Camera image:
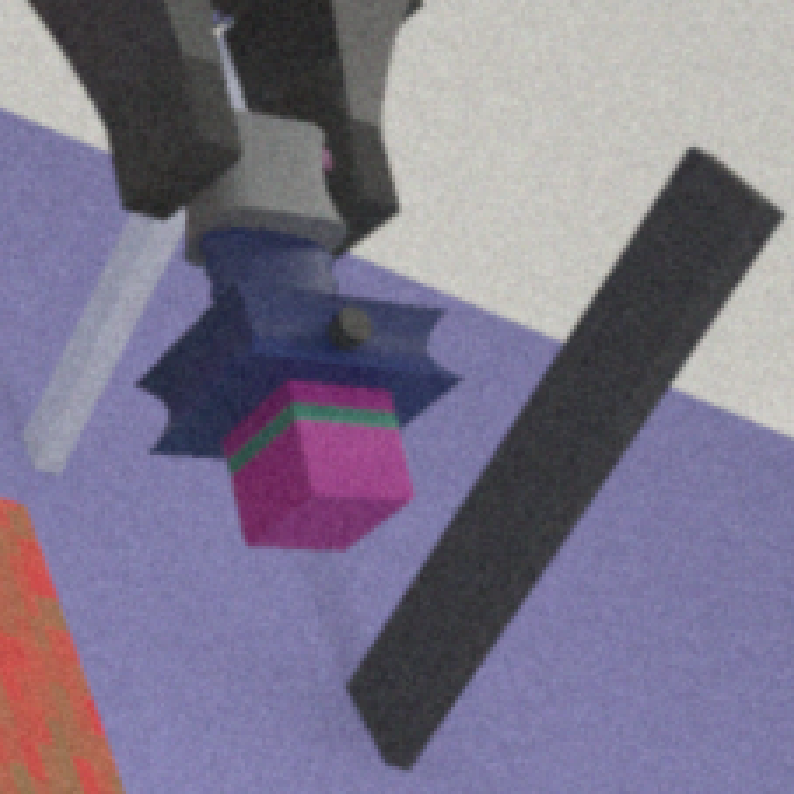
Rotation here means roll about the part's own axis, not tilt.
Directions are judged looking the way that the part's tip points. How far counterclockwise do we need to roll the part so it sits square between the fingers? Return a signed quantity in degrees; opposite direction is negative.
10
